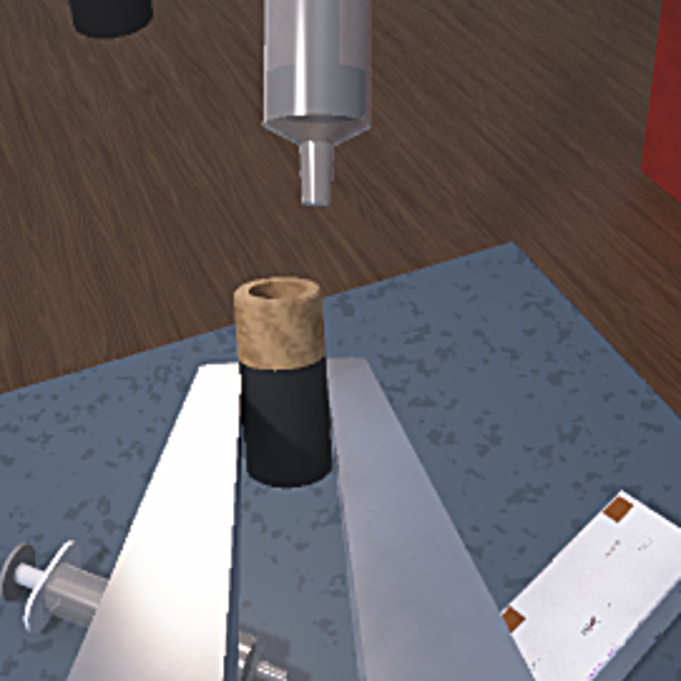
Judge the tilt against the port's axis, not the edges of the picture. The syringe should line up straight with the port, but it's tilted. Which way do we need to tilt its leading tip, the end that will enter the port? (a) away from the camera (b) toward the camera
a
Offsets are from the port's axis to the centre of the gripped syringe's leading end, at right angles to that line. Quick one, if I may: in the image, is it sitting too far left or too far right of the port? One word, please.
right
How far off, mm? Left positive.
-6.6 mm
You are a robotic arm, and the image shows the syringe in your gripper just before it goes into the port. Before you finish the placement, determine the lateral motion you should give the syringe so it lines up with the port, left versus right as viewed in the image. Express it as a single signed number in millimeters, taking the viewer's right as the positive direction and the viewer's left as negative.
-6.6 mm
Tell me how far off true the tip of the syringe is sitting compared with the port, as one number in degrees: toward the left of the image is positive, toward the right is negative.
4°
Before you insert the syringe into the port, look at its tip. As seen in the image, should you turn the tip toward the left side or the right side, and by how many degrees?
The right side, 4 degrees
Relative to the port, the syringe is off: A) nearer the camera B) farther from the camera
B
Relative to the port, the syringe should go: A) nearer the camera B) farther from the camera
A
